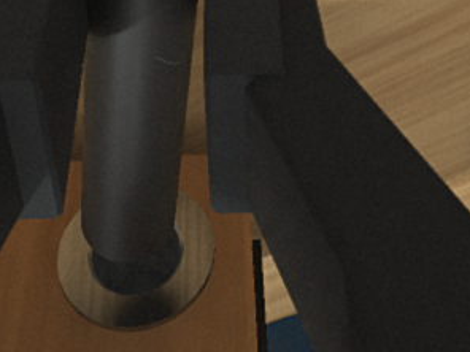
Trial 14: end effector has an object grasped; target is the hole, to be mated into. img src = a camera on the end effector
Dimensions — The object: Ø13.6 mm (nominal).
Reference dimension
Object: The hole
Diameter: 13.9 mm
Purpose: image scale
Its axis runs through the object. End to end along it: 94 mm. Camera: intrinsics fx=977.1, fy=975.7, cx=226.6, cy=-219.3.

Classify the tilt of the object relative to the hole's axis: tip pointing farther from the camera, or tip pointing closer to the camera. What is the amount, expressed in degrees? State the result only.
Farther, 3°
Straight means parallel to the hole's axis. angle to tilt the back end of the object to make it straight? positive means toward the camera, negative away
-3°
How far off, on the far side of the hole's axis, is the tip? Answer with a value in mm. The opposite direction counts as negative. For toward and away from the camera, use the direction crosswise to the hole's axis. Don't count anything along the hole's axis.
-3.3
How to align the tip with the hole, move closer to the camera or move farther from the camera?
Farther
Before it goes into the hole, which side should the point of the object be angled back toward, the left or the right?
It should be angled back toward the right.
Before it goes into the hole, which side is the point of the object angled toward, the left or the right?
It's angled toward the left.
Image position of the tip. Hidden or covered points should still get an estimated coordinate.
[128, 218]
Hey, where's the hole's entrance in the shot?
[135, 249]
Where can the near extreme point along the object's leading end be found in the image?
[134, 262]
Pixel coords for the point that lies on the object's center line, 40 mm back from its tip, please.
[140, 23]
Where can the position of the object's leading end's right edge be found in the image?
[174, 211]
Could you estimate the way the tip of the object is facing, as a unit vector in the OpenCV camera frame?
[-0.09, 0.84, 0.53]
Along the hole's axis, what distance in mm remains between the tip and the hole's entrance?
12.5 mm
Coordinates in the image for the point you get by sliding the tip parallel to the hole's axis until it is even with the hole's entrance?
[136, 269]
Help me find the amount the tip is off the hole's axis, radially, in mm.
3.4 mm
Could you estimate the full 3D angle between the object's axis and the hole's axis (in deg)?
8°
